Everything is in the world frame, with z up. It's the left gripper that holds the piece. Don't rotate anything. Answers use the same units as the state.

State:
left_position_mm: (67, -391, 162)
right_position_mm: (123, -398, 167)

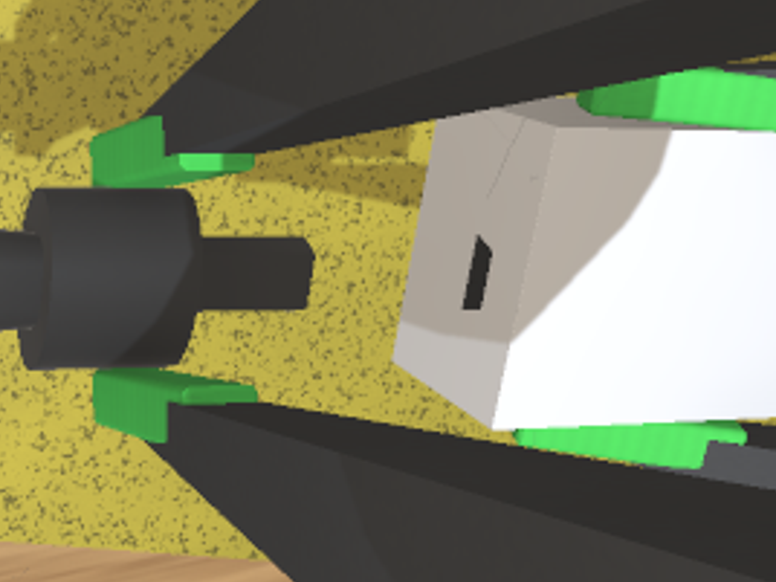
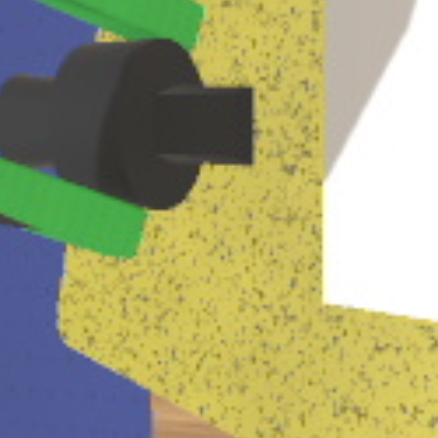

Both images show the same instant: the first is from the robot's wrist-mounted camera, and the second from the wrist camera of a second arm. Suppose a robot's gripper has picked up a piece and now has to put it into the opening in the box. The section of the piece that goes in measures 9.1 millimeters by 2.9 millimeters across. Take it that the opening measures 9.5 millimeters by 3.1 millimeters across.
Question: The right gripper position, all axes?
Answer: (123, -398, 167)
